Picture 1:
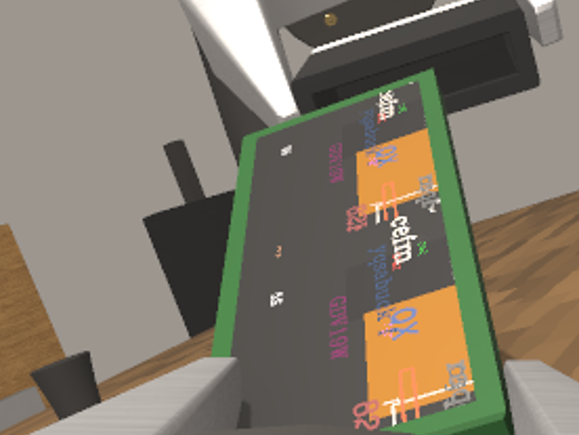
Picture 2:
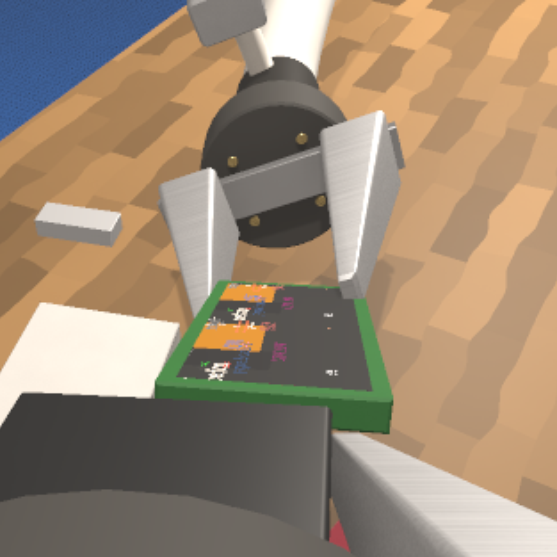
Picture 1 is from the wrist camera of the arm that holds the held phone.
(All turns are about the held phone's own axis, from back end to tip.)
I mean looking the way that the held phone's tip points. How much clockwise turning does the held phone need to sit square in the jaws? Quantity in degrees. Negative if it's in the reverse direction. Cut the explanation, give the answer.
+19.6
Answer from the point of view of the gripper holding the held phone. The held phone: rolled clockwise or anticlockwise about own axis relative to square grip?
anticlockwise
